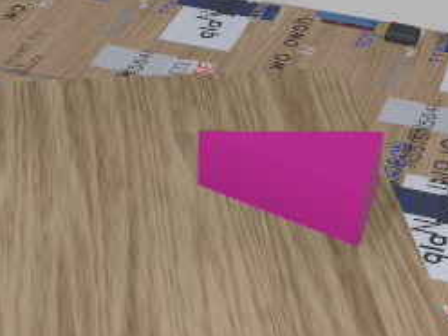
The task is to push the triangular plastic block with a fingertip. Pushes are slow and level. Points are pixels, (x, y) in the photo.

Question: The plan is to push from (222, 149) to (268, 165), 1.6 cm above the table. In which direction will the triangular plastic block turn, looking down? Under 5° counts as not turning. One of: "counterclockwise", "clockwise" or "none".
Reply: counterclockwise
